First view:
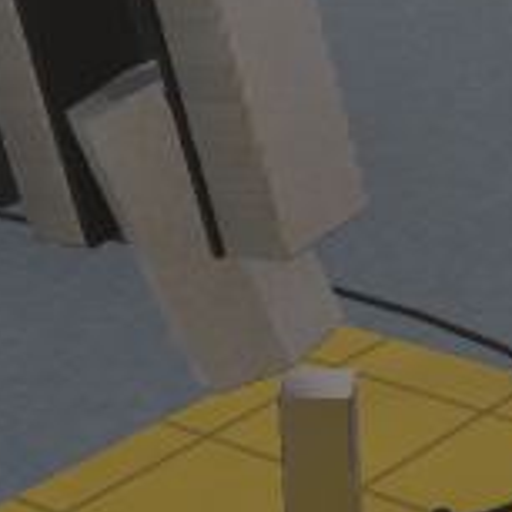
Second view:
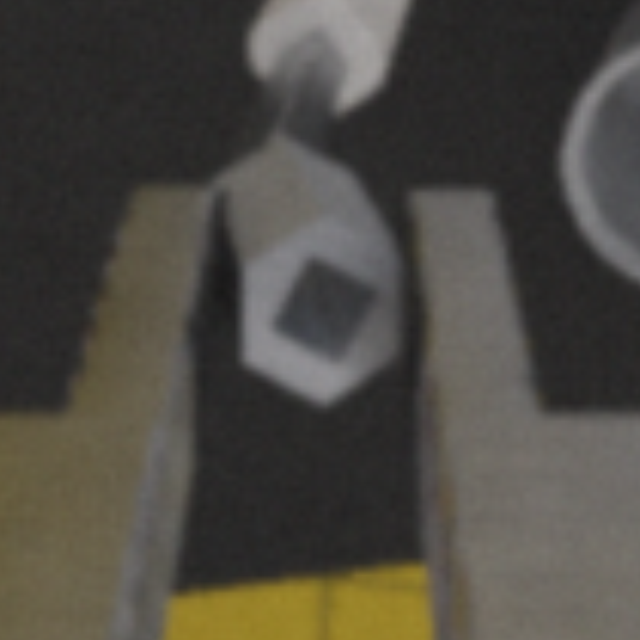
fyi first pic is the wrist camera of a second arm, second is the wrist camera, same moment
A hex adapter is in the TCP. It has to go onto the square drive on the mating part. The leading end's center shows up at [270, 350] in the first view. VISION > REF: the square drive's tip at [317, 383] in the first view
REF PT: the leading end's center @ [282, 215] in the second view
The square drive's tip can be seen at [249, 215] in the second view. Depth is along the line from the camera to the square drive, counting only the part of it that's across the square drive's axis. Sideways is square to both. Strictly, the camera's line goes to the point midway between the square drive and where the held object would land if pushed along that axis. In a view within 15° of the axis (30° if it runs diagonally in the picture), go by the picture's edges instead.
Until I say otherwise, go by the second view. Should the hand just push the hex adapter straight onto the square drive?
Not yet. Tilt the hex adapter's rear end 13 degrees to the left and 18 degrees further from the camera, pivoting on its leading end. Twist it 26 degrees clockwise, as seen from its rear end. Move the hex adapter 2.9 mm to the left and 3.0 mm further from the camera. Then guide it straight on.
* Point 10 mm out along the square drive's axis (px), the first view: [311, 276]
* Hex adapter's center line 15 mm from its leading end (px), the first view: [197, 200]
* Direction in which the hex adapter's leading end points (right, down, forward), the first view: [0.41, 0.90, 0.17]
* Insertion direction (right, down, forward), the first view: [0.05, 0.97, 0.22]
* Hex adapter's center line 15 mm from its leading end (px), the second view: [304, 264]
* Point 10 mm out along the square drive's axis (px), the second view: [227, 268]
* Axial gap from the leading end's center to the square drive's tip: 2.8 mm
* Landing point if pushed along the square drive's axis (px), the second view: [287, 201]
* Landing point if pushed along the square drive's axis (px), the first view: [271, 380]
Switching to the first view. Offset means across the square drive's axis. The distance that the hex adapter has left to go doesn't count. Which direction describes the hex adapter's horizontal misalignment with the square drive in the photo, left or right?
Left
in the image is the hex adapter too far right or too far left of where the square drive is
too far left
